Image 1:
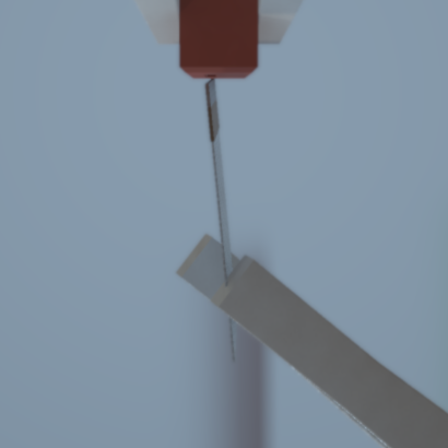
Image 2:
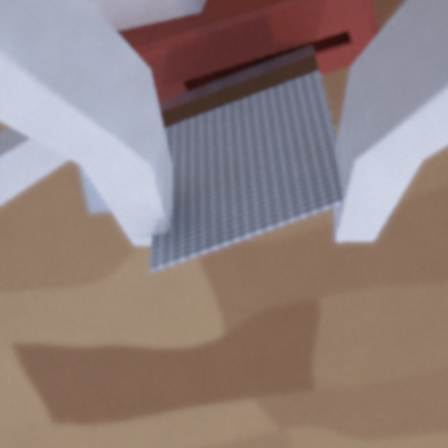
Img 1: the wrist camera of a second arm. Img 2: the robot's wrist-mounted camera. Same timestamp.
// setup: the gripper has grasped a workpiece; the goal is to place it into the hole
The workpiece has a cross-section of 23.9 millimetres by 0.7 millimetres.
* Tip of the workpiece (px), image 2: [235, 75]
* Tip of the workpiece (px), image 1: [210, 80]
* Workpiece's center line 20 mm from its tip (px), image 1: [220, 187]
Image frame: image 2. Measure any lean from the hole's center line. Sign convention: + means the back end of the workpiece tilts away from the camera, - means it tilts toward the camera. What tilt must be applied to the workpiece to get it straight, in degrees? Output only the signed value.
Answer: +6
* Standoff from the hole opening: 0.9 mm
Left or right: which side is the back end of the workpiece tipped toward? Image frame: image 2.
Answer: Right
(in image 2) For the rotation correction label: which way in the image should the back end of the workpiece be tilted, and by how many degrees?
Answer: Left, 2°
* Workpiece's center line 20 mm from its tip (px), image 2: [240, 131]
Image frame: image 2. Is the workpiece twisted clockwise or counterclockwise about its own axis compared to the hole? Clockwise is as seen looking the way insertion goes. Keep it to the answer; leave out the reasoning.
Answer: Counterclockwise
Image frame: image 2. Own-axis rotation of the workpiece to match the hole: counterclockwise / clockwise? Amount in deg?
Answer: 2 degrees clockwise
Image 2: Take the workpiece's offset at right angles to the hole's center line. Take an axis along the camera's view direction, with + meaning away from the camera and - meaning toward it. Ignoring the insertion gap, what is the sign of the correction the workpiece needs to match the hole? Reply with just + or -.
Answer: -
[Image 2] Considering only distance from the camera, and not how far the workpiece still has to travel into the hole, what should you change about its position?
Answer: Move it closer to the camera
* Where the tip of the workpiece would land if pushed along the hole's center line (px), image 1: [210, 75]
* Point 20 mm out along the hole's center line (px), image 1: [210, 180]
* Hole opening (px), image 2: [266, 62]
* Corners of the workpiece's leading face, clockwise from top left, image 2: [161, 101], [310, 45], [311, 49], [162, 105]
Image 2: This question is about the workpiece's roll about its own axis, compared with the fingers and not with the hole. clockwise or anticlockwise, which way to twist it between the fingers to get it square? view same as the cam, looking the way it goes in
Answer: clockwise
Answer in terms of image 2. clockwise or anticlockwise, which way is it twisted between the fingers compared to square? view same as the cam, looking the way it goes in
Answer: anticlockwise
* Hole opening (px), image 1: [210, 76]
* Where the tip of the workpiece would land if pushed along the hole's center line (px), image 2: [235, 72]
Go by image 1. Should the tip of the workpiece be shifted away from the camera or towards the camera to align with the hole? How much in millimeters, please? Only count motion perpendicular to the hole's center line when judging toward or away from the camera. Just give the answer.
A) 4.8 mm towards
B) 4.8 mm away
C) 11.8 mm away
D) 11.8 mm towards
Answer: B
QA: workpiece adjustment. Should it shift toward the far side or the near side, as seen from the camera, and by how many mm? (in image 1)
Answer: Far side, 4.8 mm
